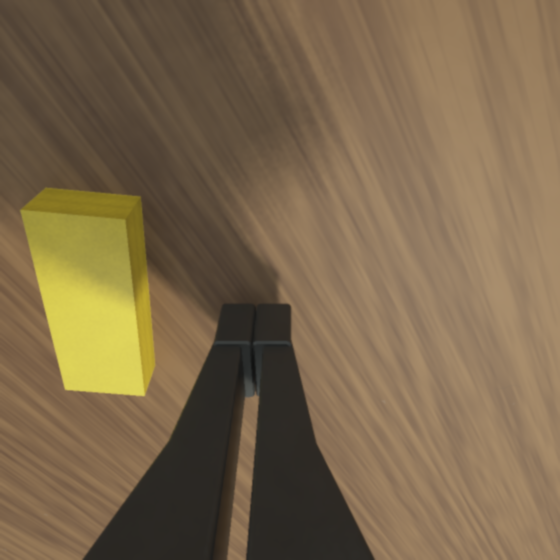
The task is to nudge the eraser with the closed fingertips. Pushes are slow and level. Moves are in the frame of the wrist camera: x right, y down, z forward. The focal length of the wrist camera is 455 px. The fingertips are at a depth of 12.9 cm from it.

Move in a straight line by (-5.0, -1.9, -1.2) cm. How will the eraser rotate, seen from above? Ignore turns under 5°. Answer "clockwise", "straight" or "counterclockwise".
counterclockwise
